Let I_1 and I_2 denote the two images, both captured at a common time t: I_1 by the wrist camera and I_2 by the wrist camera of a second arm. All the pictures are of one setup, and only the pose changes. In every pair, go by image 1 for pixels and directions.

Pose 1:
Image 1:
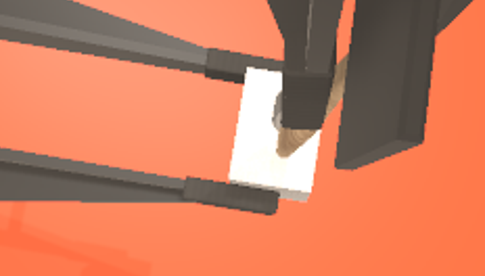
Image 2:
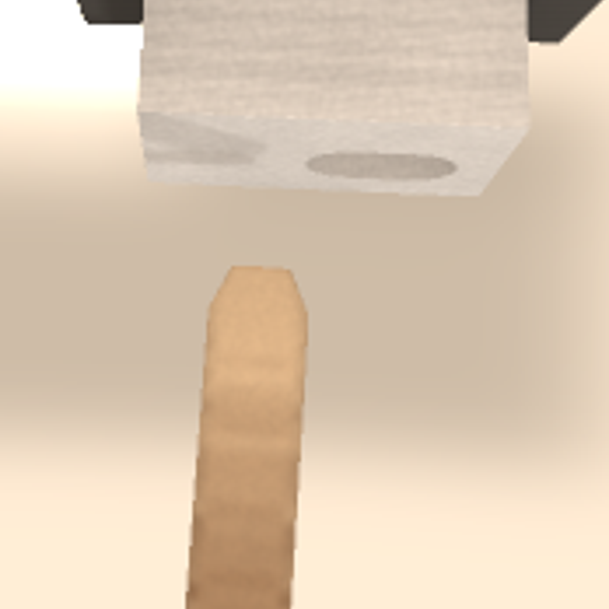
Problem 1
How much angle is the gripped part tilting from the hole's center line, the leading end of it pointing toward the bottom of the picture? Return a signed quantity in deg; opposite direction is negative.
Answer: -3
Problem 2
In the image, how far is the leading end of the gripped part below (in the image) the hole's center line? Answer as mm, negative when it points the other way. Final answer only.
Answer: +10.7
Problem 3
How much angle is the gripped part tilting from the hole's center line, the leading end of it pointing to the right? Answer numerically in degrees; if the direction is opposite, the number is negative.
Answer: -4
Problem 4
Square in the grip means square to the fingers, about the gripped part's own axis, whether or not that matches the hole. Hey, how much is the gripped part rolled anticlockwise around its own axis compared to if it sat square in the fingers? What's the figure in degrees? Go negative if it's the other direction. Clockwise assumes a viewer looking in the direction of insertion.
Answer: -4
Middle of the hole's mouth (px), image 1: x=289, y=111
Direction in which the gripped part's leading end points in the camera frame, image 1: [-0.07, 0.08, 0.99]

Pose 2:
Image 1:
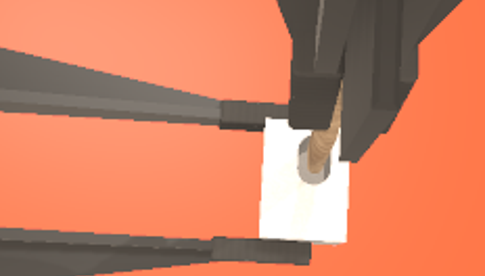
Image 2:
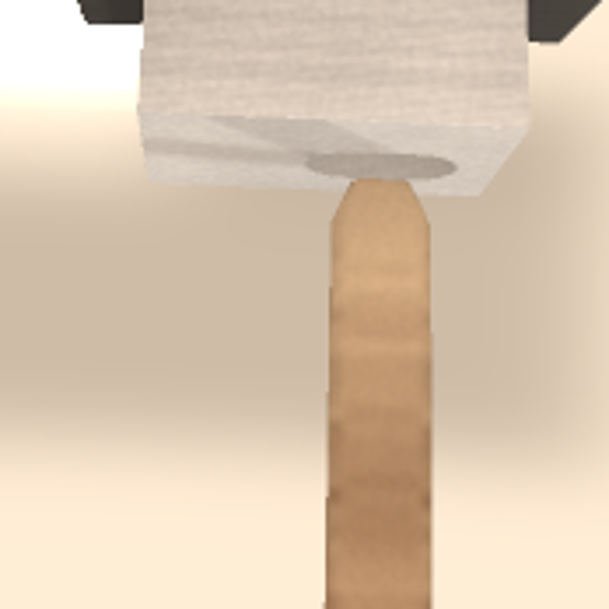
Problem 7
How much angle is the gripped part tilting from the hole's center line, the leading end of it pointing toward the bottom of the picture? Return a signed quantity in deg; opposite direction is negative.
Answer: 0
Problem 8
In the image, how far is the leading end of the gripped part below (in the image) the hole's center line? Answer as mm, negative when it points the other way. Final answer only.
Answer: 0.0
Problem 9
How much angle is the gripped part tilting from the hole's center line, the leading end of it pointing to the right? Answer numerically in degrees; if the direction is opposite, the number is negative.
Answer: 0
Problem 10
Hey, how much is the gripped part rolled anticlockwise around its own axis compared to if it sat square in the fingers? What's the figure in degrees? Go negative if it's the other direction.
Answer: 0
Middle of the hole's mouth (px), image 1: x=314, y=159
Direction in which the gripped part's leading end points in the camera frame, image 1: [0.01, 0.12, 0.99]

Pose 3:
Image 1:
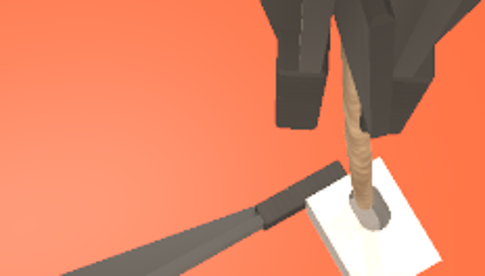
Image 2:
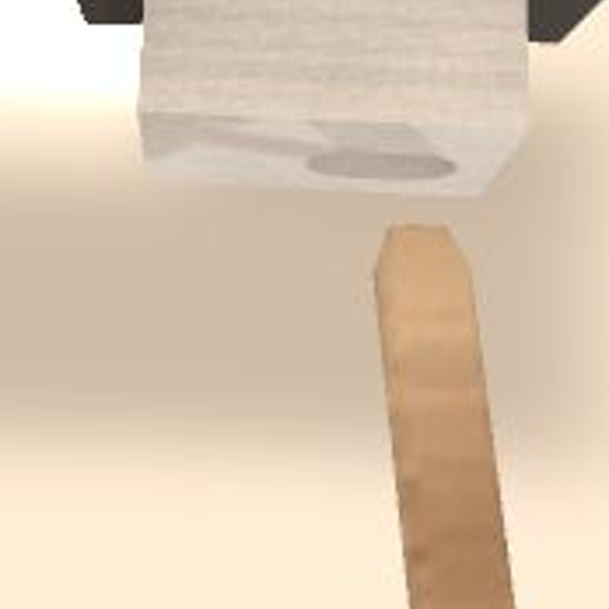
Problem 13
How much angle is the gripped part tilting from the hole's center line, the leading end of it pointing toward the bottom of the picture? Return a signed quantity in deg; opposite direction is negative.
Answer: +5
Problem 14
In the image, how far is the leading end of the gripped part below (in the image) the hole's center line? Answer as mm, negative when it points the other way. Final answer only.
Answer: -2.3
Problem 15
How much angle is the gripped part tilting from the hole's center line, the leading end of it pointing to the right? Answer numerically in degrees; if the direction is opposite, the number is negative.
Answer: +5
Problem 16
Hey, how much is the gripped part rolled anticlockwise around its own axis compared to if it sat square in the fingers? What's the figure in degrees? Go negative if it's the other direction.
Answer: +18
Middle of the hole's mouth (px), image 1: x=369, y=207
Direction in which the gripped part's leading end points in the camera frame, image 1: [0.12, 0.23, 0.96]

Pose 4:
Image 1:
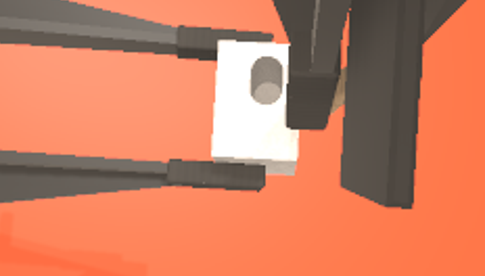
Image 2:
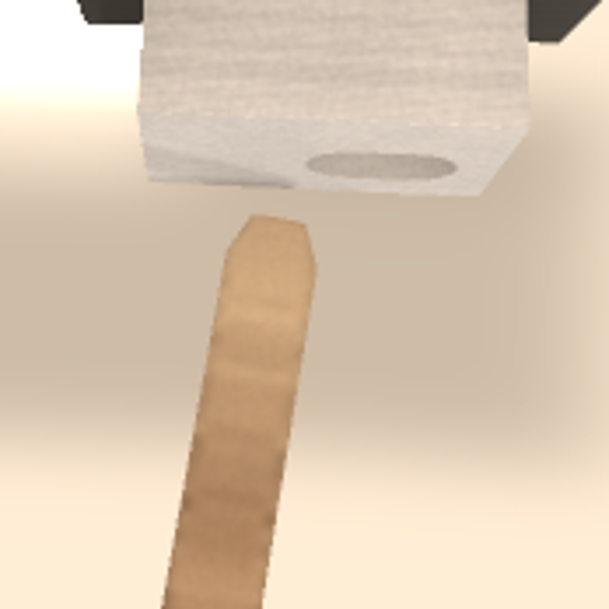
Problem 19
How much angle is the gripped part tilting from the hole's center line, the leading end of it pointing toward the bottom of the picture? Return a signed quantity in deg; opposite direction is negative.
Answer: -8
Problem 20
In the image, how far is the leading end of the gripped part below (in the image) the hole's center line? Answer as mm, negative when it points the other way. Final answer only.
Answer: +9.6
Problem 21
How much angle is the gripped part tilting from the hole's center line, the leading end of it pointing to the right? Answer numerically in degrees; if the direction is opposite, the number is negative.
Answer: -2
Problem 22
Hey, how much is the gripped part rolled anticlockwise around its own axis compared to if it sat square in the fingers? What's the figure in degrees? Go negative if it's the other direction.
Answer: 0
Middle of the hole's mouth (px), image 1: x=266, y=80
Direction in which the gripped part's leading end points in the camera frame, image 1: [-0.03, -0.02, 1.00]

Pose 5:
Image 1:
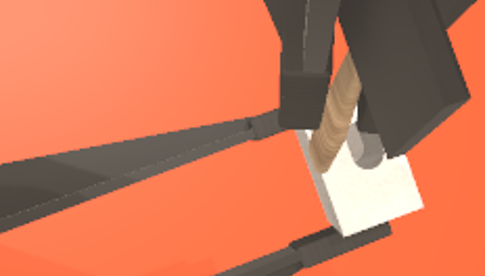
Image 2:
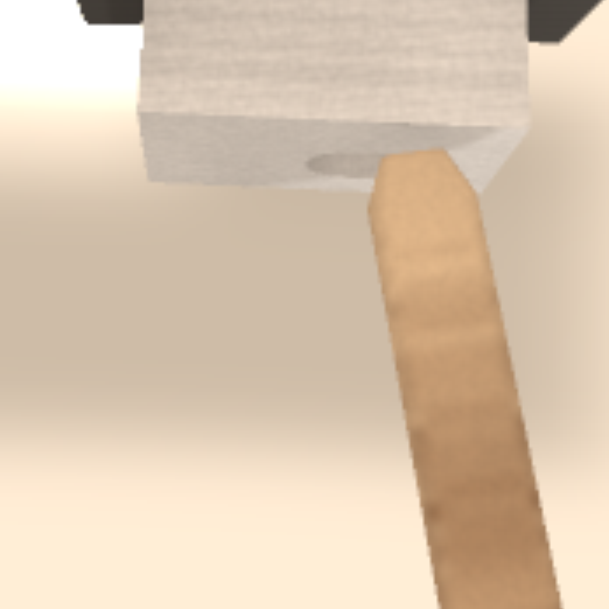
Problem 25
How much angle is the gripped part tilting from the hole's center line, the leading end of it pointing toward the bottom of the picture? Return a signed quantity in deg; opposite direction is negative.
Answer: +10
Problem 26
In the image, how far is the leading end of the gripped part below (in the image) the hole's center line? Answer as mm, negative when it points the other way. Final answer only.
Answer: +3.8
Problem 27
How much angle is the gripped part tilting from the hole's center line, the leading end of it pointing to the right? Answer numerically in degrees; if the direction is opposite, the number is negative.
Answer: +3
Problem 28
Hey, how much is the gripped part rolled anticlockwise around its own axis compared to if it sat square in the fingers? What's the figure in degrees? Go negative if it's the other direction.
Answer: +22
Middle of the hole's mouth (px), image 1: x=364, y=144
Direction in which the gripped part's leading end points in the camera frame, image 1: [0.01, 0.12, 0.99]

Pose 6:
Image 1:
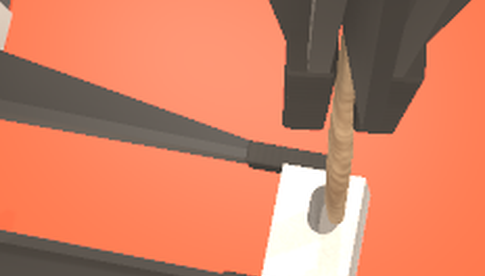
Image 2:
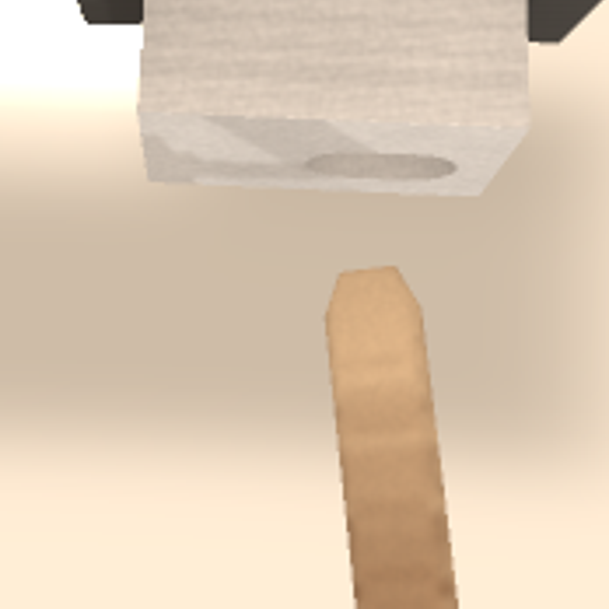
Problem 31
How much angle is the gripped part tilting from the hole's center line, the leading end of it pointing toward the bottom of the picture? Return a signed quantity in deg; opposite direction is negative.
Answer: +7
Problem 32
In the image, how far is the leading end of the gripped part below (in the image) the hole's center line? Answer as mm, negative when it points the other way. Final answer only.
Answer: +1.5
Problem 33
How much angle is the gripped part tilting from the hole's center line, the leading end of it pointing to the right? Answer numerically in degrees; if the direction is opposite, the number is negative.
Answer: -6
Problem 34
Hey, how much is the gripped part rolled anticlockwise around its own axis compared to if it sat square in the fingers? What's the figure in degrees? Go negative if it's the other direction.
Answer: +12
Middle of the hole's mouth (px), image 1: x=324, y=209
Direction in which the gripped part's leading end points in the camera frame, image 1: [0.05, 0.28, 0.96]
